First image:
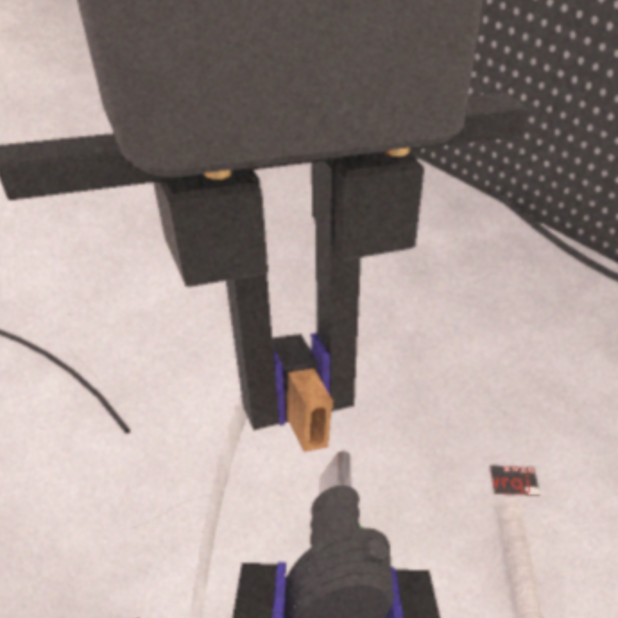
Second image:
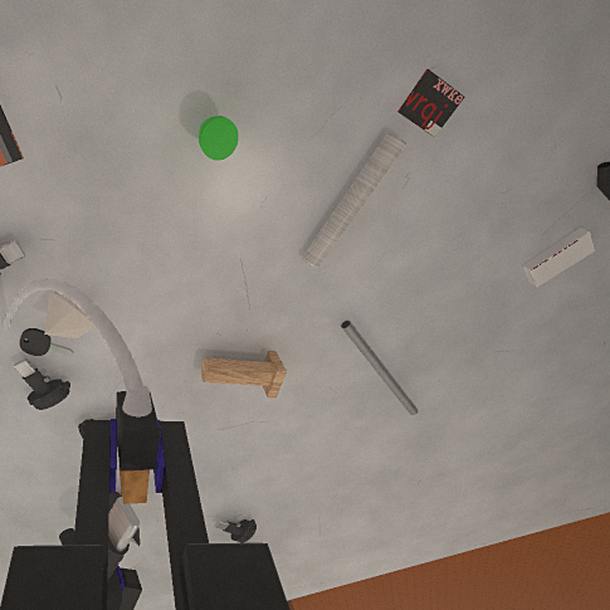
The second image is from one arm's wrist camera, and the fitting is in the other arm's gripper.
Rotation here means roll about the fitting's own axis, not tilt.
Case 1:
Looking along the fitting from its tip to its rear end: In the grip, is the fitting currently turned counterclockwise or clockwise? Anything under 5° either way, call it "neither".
Counterclockwise

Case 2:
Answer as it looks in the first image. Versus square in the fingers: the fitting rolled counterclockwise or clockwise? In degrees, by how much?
Clockwise, 23.2°

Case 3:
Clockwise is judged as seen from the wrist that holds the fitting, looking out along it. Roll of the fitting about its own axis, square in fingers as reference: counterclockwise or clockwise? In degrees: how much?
Clockwise, 23.2°

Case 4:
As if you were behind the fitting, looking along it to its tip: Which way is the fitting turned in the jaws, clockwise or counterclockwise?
Clockwise

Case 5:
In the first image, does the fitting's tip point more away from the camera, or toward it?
Away
